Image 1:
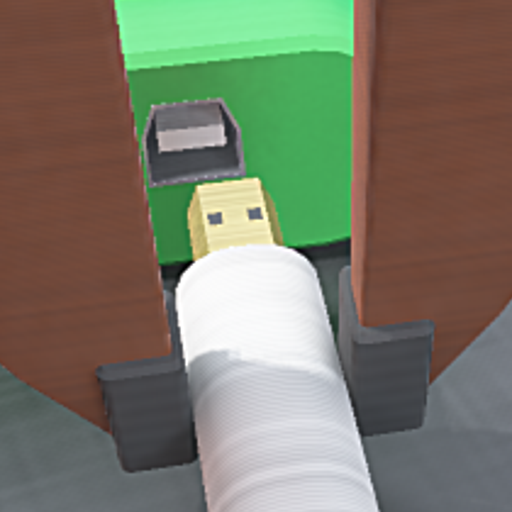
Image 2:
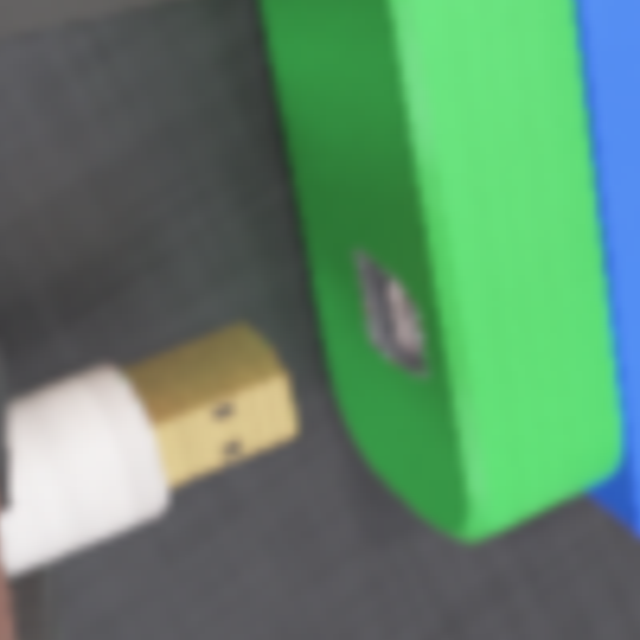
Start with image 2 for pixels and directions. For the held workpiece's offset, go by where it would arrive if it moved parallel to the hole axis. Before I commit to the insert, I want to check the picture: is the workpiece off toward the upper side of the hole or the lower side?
It's off toward the lower side in the picture.
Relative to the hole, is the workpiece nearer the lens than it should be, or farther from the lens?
Farther
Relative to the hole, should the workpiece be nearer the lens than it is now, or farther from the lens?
Nearer
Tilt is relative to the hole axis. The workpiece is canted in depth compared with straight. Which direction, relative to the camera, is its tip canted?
Toward the camera
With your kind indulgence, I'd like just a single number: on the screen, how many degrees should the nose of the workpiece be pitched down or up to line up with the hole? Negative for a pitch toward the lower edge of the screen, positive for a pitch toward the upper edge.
+2°
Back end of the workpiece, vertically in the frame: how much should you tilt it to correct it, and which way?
2°, down
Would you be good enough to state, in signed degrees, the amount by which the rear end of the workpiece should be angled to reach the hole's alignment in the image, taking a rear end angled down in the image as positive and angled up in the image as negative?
+2°
